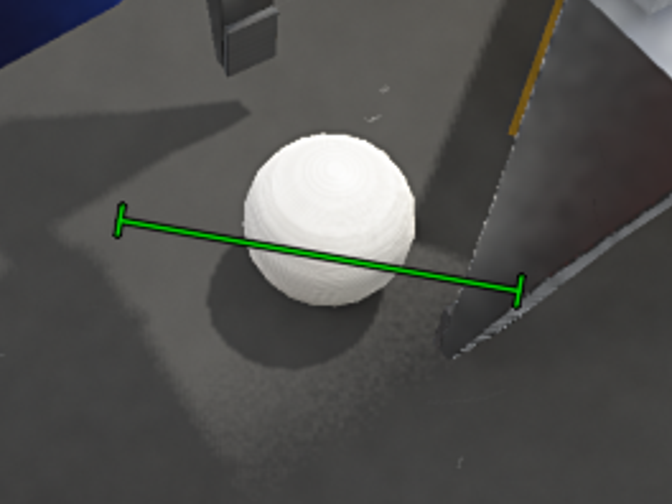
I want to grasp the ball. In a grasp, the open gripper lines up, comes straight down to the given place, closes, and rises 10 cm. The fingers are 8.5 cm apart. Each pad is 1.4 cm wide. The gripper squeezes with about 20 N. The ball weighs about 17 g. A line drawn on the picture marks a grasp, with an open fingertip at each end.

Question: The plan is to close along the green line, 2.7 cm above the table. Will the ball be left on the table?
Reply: Yes.
